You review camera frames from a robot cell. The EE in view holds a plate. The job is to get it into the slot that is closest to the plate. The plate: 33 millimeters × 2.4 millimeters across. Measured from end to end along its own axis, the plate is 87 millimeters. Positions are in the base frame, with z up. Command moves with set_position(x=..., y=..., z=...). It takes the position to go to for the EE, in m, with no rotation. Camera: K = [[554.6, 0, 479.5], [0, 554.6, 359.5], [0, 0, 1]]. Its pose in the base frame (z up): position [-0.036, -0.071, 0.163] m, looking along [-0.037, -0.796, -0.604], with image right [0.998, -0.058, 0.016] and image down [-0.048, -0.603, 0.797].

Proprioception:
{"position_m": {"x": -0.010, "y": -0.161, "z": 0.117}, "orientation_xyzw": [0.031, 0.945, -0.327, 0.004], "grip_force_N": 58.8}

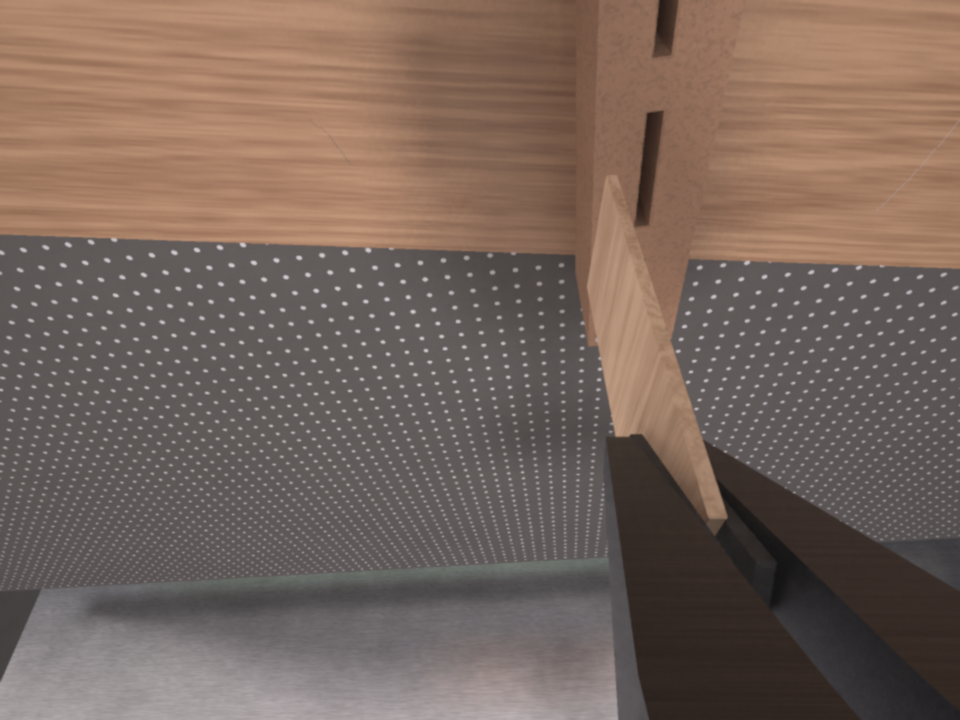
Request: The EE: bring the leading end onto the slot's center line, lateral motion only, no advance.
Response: set_position(x=0.004, y=-0.155, z=0.117)
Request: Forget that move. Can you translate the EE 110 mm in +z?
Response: set_position(x=-0.010, y=-0.161, z=0.227)
